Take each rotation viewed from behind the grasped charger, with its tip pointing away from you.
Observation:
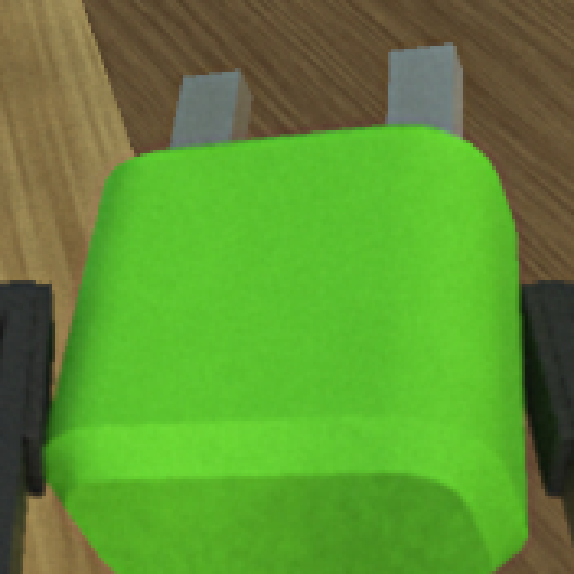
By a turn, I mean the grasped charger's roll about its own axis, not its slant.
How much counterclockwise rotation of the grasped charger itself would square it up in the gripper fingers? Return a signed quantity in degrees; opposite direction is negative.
-20
